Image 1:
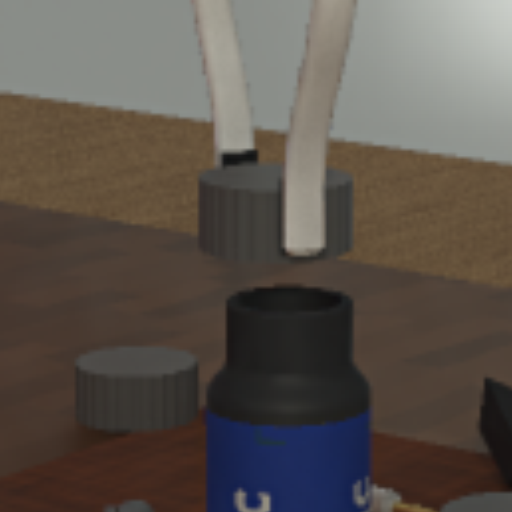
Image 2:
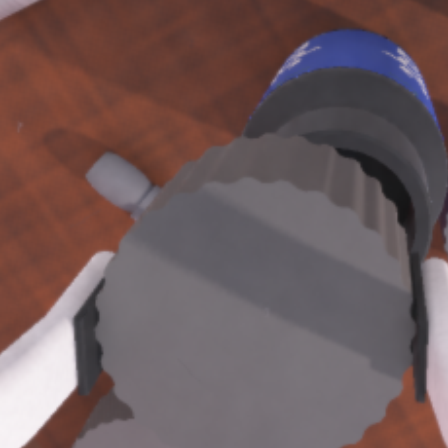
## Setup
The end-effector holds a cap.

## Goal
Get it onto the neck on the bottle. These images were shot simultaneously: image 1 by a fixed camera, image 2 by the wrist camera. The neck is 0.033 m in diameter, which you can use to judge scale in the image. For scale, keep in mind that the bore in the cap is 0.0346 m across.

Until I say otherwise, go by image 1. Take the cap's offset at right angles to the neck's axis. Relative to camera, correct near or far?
Near
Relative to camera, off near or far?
Far
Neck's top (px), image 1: (289, 299)
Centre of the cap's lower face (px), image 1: (275, 246)
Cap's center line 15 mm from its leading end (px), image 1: (275, 190)
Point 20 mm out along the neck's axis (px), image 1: (290, 225)
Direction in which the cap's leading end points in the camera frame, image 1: [-0.04, 0.98, 0.21]
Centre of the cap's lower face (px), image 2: (275, 262)
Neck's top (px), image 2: (335, 225)
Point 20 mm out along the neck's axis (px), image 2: (328, 283)
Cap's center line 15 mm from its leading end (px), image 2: (259, 315)
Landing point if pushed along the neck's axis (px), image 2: (284, 227)
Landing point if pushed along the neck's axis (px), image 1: (275, 293)
